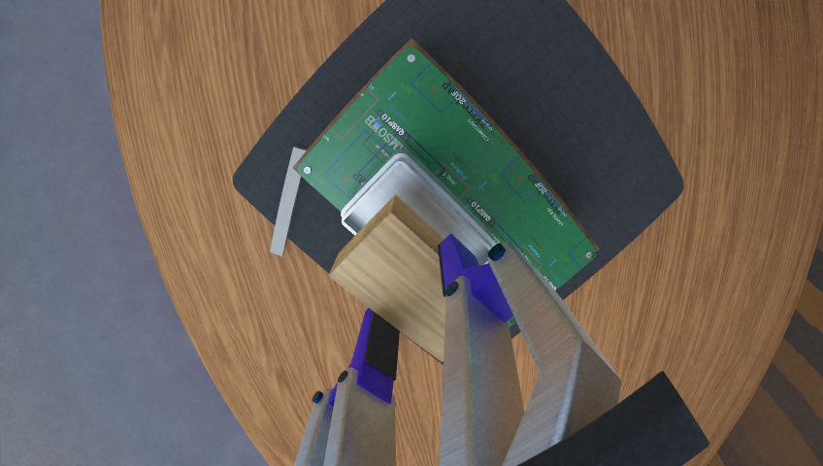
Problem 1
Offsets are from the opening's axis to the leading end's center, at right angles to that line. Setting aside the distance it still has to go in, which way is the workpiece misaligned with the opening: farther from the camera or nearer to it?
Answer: Farther
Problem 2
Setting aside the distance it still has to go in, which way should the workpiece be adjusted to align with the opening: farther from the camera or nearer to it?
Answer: Nearer
